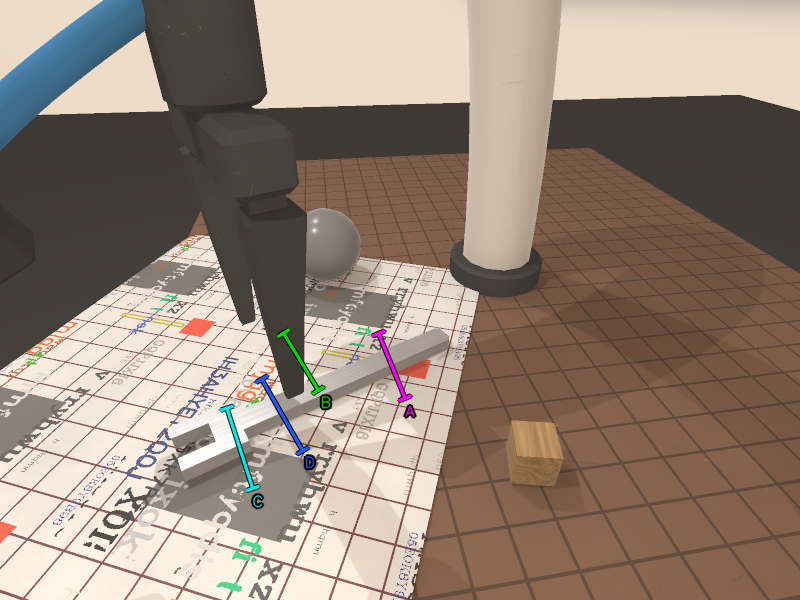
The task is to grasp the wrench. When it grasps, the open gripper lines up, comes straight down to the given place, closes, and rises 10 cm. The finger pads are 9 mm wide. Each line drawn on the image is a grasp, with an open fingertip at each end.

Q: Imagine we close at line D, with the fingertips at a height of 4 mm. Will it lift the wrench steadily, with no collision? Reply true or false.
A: true
